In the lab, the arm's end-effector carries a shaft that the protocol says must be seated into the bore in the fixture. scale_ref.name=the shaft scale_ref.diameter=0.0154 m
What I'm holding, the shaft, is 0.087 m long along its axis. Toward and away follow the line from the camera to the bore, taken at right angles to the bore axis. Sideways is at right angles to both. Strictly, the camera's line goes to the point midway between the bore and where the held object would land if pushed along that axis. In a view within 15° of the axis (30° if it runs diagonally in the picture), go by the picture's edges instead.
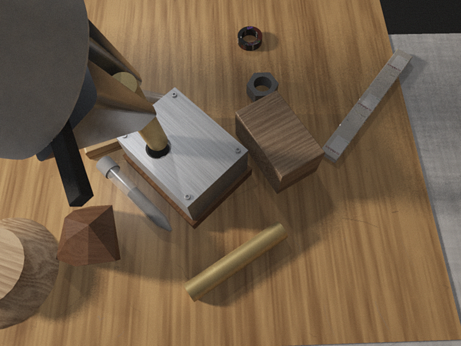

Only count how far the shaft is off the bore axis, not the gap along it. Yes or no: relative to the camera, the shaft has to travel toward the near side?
Yes

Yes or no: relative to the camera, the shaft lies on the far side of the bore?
Yes

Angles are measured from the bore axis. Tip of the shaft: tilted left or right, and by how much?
Right by 3°

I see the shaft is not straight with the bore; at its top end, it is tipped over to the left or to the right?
It is tipped to the left.

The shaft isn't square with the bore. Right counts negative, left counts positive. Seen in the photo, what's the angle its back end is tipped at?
3°

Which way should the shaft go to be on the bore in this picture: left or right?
left

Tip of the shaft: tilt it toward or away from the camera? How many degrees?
Toward, 8°

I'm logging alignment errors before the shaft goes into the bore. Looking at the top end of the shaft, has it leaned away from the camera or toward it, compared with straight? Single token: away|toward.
toward

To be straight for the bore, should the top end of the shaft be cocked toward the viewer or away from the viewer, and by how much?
Away from the viewer, 8°
